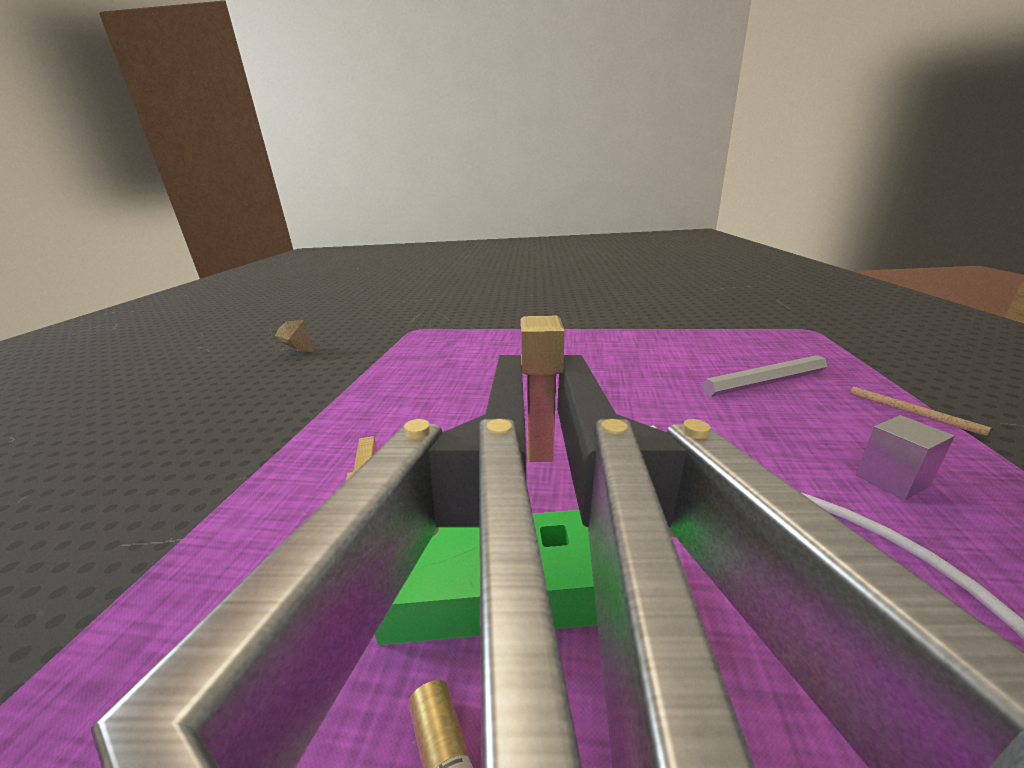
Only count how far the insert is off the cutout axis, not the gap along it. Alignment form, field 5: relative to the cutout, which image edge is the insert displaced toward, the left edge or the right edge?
Left edge

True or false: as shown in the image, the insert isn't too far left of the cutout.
False

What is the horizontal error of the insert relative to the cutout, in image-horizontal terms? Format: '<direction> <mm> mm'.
left 4.0 mm

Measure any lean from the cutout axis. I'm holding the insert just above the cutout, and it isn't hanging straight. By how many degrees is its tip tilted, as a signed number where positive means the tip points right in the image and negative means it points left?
-1.8°

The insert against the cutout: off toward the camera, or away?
away

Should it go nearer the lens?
Yes
